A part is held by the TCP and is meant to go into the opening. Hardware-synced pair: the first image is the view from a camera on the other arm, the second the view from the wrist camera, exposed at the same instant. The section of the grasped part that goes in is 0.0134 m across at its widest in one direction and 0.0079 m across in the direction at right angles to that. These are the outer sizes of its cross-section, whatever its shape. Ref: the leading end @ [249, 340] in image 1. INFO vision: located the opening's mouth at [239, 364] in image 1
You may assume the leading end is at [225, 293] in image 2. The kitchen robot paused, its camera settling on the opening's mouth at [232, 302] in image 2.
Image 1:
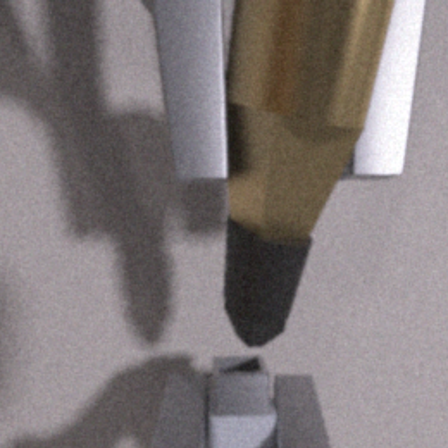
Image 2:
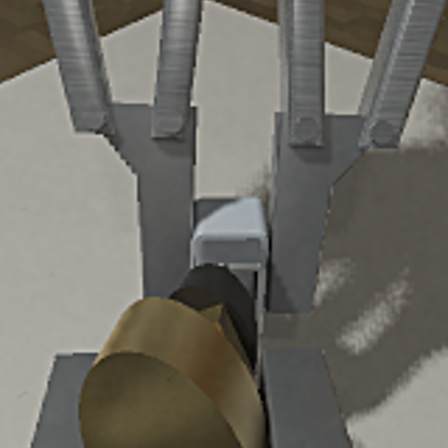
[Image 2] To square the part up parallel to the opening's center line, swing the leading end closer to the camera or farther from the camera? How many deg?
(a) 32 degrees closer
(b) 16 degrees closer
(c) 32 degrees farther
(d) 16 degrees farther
b
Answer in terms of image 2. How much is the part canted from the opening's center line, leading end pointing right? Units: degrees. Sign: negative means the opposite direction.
8
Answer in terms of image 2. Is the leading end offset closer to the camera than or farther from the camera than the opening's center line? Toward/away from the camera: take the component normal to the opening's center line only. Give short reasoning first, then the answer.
Image 2: leading end at [225, 293], opening at [232, 302]
Image 1: leading end at [249, 340], opening at [239, 364]
Let g be the gap along the axis, d the offset away from image 2's camera, and s the offset to the right in image 2
s ≈ -1.4 mm
In image 2 it looks -1.9 mm out along the axis: 0.6 g + 0.8 d + 0.01 s = -1.9
In image 1 it looks 5.0 mm out along the axis: 0.97 g + 0.24 d - 0.03 s = 5.0
Solving: g = 7.0 mm, d = -7.6 mm
Answer: Closer
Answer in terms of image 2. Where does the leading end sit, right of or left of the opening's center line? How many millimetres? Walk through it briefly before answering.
Leading end at [225, 293], opening at [232, 302]
Gap along the axis ≈ 7.0 mm
Pushed straight in, it lands at [223, 272]
Its miss has a component of 7.0 px left
Scale that way ≈ 4.97 px/mm
Offset = 7.0 / 4.97 = 1.4 mm
Answer: 1.4 mm left
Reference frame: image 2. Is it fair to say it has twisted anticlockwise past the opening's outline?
Yes
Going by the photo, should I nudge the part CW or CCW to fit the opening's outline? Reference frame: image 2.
Nudge it 24° CW.
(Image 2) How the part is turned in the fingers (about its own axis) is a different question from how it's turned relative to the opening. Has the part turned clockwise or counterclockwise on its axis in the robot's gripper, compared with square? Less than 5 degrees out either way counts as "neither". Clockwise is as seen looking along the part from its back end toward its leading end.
Counterclockwise
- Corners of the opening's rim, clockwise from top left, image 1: [218, 357], [257, 356], [262, 371], [219, 373]
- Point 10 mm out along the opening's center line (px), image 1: [238, 322]
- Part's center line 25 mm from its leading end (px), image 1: [269, 224]
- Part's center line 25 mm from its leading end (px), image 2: [208, 347]
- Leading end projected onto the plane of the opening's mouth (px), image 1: [250, 371]
